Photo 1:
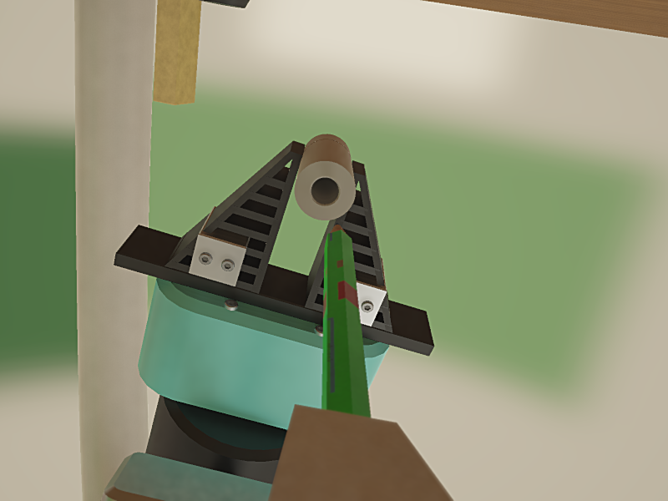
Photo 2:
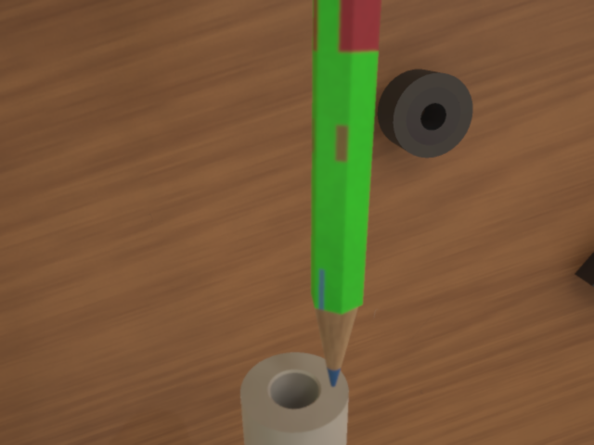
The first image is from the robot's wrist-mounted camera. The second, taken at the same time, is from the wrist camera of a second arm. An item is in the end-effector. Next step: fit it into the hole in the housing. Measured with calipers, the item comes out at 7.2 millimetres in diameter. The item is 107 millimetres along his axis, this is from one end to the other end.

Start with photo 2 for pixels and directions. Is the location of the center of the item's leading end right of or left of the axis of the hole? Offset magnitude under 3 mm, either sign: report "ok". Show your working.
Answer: Leading end at (333, 385), hole at (294, 388)
Gap along the axis ≈ 6.4 mm
Pushed straight in, it lands at (332, 417)
Its miss has a component of 37.8 px right
Scale that way ≈ 6.41 px/mm
Offset = 37.8 / 6.41 = 5.9 mm
So: Right
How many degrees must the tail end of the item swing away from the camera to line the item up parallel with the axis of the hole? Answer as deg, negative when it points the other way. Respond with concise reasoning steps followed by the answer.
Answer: If it were straight, the item would be seen about 47° from end-on
It's seen about 47° from end-on
Its tail end leans 47 - 47 = 0°
So: 0
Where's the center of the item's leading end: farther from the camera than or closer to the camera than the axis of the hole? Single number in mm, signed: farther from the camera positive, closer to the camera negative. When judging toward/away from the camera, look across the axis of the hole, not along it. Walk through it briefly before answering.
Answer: Photo 2: leading end at (333, 385), hole at (294, 388)
Photo 1: leading end at (337, 223), hole at (325, 191)
Let g be the gap along the axis, d the offset away from photo 2's camera, and s the offset to the right in photo 2
s ≈ 5.9 mm
In photo 2 it looks 0.3 mm out along the axis: 0.72 g + 0.69 d - 0.04 s = 0.3
In photo 1 it looks 8.9 mm out along the axis: 0.27 g - 0.92 d + 0.29 s = 8.9
Solving: g = 6.4 mm, d = -5.9 mm
So: -5.9
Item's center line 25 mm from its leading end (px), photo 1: (338, 257)
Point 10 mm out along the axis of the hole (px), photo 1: (324, 201)
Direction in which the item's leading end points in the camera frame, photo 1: [-0.01, -0.37, 0.93]
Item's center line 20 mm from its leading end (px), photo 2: (337, 263)
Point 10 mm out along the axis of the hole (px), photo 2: (293, 338)
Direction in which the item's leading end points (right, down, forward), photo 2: [0.01, 0.91, 0.40]
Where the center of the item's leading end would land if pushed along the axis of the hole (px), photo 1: (337, 216)
